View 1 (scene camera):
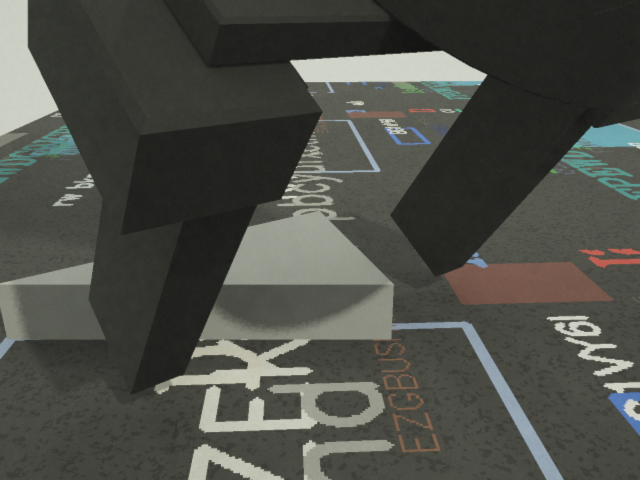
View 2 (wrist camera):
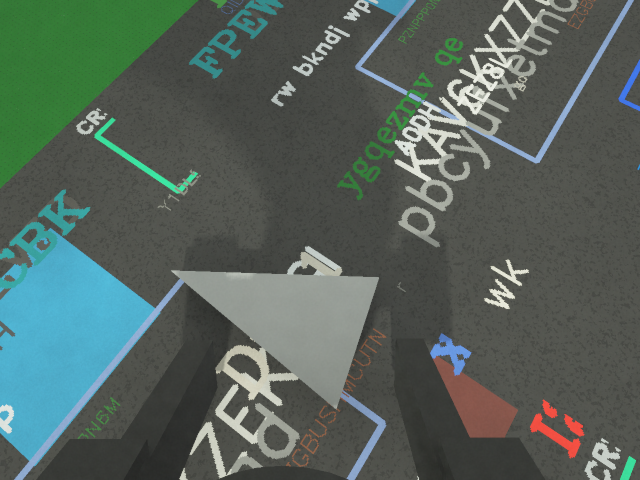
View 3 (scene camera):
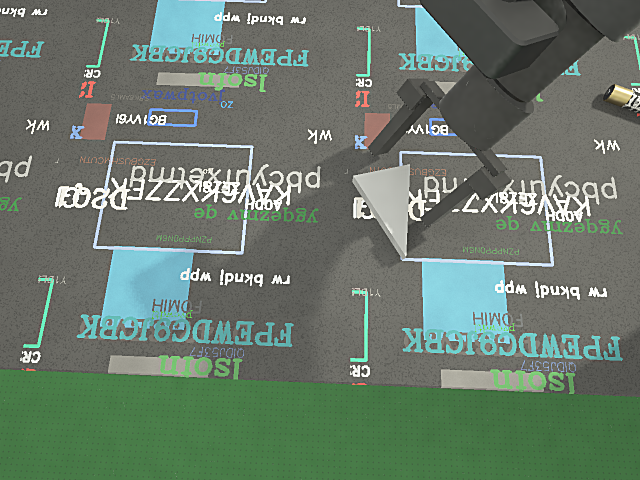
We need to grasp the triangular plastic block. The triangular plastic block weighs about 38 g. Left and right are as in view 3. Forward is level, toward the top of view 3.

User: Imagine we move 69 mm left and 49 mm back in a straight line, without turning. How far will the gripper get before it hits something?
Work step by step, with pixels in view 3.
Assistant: Path of the gripper's tip: [402, 184] to [334, 231]
Height above the table: 12 mm to 12 mm
After 21 mm, a finger hits the triangular plastic block at [407, 229].
Answer: About 21 mm
